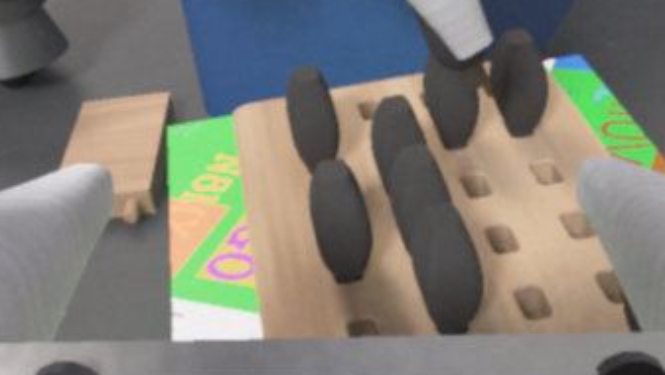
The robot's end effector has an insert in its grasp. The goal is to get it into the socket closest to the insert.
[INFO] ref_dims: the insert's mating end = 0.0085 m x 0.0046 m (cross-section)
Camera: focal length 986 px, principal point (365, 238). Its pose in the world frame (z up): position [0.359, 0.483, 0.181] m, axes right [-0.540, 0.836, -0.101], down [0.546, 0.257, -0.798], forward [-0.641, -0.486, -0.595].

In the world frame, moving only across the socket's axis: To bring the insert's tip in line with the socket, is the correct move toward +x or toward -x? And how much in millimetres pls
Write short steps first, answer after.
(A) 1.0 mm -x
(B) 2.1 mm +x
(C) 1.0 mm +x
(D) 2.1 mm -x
Move to the right ≈ -0.7 mm, along [-0.48, 0.88, 0.00]
Move away from the viewer ≈ 2.8 mm, along [-0.88, -0.48, 0.00]
x: -0.7 × -0.48 + 2.8 × -0.88 = -2.1 mm
Answer: D

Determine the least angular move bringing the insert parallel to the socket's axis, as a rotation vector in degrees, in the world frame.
[0, -30, 0]

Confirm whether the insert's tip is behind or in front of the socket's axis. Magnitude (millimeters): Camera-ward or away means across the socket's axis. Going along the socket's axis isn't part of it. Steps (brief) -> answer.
Lower end at (474, 72), socket at (475, 184)
Gap along the axis ≈ 29.3 mm
Pushed straight in, it lands at (479, 192)
Its miss has a component of 7.2 px toward the viewer
Scale that way ≈ 2.53 px/mm
Offset = 7.2 / 2.53 = 2.8 mm
Answer: In front, 2.8 mm

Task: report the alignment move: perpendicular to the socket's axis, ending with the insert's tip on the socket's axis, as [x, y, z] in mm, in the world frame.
[-2.2, -2.0, 0.0]

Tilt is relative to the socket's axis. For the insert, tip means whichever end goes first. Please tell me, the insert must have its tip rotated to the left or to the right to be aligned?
To the left.

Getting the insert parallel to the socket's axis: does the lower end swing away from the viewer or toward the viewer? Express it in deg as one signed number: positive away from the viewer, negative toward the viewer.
-27
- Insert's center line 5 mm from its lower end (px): (467, 58)
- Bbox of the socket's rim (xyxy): [458, 171, 493, 198]
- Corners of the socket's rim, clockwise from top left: (458, 176), (482, 171), (493, 194), (469, 198)
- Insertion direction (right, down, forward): [0.10, 0.80, 0.59]
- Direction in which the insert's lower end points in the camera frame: [0.36, 0.42, 0.84]
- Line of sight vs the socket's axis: 56°
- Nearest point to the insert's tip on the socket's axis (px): (471, 66)
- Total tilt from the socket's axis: 30°
